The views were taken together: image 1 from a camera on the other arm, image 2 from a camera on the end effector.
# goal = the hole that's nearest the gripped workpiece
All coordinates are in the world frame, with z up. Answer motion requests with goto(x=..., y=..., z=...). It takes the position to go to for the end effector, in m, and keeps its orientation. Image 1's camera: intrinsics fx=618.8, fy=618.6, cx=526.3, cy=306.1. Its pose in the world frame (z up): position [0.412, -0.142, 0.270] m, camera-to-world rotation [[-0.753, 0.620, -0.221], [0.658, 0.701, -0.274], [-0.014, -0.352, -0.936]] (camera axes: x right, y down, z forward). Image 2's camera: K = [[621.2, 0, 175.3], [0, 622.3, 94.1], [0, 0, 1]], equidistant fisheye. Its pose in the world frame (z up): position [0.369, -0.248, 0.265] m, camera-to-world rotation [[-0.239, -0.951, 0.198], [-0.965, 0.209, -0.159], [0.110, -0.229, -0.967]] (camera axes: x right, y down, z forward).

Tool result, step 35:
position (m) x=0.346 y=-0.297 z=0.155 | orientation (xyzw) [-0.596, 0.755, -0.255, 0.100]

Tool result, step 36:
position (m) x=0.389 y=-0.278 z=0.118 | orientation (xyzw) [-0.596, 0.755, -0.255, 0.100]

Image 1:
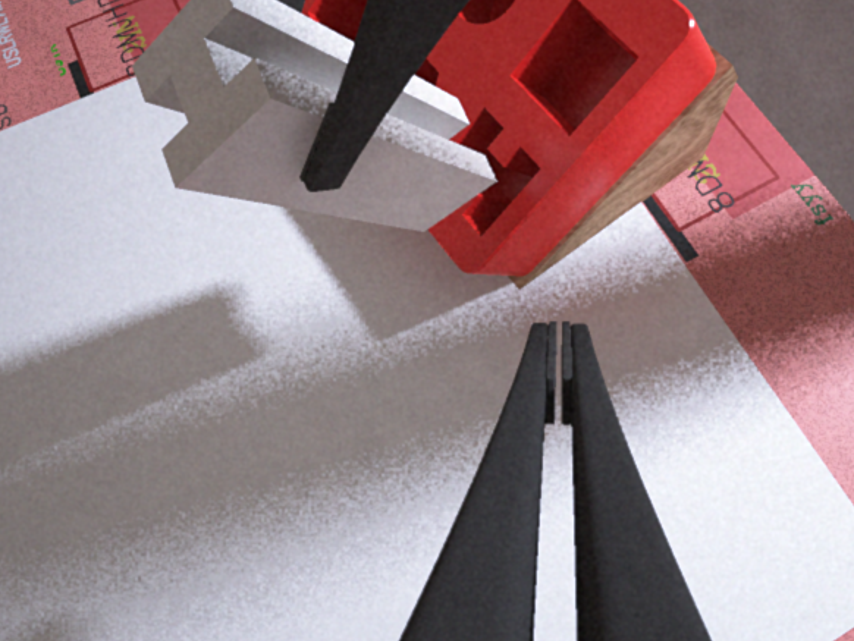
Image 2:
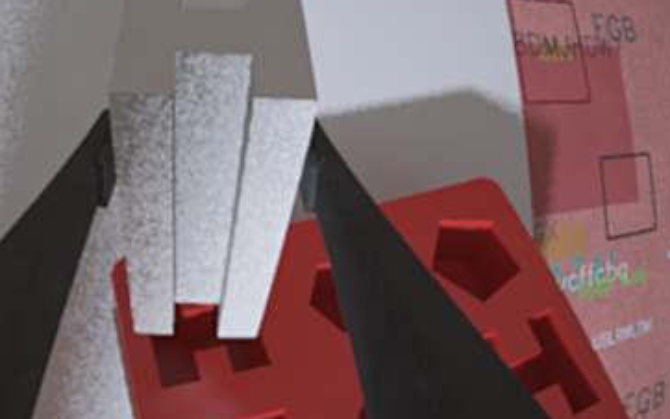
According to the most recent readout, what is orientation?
[-0.596, 0.755, -0.255, 0.100]
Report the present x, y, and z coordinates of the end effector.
x=0.389 y=-0.278 z=0.118
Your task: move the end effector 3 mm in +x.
goto(x=0.392, y=-0.278, z=0.118)
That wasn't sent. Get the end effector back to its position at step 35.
goto(x=0.346, y=-0.297, z=0.155)
